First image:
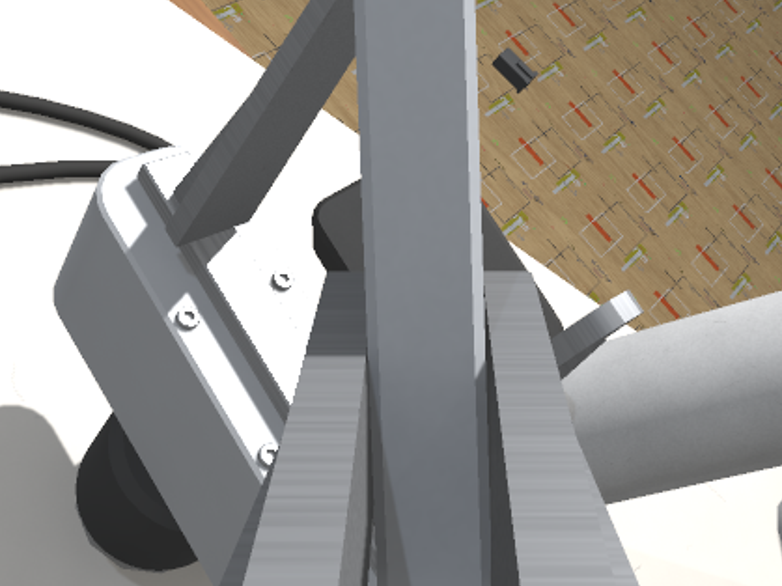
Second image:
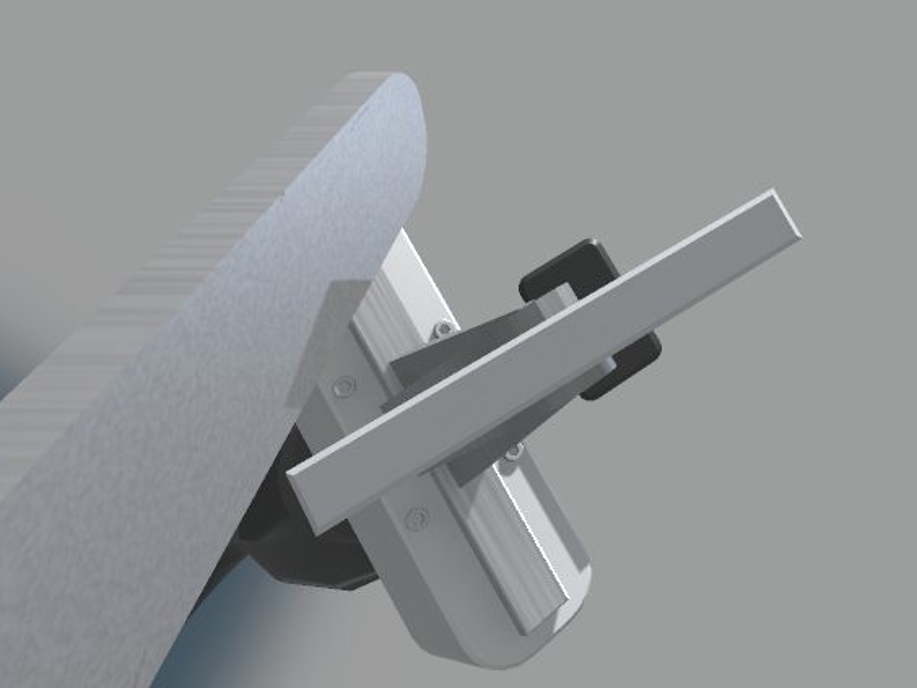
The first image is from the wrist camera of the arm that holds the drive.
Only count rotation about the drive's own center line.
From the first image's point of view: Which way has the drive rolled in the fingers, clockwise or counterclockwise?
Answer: Counterclockwise
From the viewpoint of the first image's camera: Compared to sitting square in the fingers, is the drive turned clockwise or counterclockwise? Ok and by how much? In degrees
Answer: 2° counterclockwise
